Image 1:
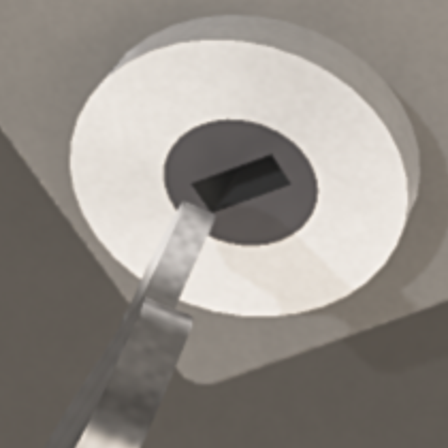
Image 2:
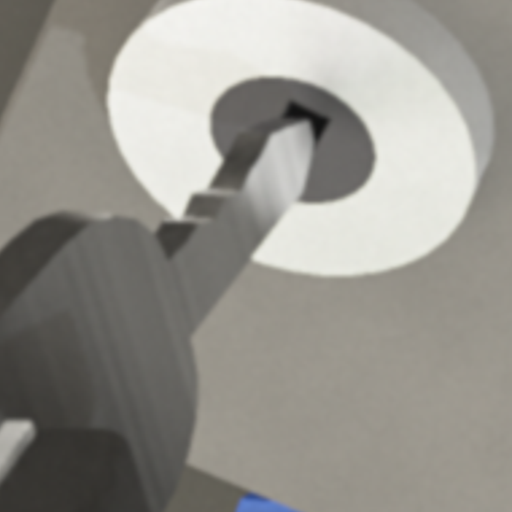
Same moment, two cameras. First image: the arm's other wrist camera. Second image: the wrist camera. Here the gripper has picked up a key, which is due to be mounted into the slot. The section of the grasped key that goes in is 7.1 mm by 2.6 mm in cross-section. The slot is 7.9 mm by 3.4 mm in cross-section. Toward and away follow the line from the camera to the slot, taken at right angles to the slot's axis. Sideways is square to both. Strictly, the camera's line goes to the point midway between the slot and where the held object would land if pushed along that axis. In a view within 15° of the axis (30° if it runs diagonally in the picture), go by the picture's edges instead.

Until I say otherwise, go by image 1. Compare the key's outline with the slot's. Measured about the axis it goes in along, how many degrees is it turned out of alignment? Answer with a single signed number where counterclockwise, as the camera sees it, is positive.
+33 degrees
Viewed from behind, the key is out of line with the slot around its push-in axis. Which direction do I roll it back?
Clockwise
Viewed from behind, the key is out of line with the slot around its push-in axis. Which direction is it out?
Counterclockwise
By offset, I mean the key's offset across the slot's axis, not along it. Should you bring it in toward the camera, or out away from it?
In toward the camera
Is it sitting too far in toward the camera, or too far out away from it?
Too far out away from it
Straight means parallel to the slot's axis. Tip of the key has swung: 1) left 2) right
1
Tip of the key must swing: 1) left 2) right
2
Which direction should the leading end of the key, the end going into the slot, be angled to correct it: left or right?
right
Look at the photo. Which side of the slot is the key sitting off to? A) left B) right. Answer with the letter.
A
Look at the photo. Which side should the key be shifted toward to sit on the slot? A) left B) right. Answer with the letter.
B
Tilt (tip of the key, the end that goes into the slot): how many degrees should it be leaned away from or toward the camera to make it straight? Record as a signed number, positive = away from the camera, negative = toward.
3°
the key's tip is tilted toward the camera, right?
yes
